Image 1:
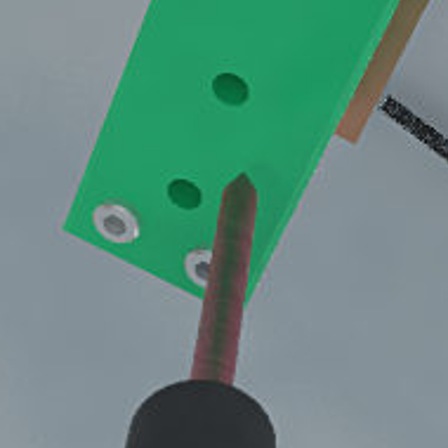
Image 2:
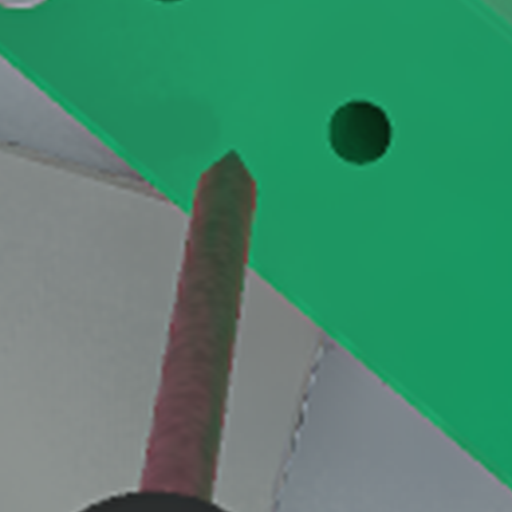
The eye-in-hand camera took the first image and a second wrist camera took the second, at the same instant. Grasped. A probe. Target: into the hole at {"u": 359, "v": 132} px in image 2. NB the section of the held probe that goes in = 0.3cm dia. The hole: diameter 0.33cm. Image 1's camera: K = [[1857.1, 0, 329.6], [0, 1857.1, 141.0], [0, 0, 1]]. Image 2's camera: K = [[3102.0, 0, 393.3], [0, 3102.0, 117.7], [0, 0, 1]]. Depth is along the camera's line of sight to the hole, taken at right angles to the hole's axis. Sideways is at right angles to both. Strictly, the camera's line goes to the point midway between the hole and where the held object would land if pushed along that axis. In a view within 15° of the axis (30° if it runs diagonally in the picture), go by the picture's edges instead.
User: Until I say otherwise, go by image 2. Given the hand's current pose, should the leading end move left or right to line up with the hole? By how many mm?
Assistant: 5.7 mm right
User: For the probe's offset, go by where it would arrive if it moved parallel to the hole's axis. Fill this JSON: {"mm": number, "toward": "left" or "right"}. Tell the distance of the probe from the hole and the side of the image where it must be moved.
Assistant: {"mm": 5.7, "toward": "right"}
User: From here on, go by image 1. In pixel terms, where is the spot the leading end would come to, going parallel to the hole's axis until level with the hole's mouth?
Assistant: x=260, y=144
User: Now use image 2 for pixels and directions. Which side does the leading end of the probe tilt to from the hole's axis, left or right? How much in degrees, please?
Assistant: 7° left
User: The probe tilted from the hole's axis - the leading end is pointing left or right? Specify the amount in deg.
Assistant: 7° left
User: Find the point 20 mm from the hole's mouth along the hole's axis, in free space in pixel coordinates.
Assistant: x=288, y=175
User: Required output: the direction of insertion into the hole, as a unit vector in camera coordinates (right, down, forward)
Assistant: [0.15, -0.09, 0.98]
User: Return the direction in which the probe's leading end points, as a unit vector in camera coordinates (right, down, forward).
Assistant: [0.02, -0.40, 0.92]
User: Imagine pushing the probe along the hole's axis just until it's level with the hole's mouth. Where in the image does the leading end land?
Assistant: x=250, y=145
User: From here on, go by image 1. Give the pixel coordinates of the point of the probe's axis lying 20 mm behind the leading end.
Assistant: x=226, y=285
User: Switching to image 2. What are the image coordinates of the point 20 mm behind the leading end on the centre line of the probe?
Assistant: x=202, y=337
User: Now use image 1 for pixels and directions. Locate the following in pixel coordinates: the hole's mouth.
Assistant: x=230, y=89
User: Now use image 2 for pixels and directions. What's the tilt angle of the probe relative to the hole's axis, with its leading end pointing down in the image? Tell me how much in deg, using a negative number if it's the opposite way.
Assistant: -18
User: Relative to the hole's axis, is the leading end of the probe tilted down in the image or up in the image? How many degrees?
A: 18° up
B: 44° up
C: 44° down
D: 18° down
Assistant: A
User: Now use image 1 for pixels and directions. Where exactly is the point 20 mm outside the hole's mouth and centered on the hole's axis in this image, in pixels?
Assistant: x=145, y=230
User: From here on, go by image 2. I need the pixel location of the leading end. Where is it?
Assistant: x=232, y=154
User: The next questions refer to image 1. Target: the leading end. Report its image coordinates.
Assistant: x=243, y=174
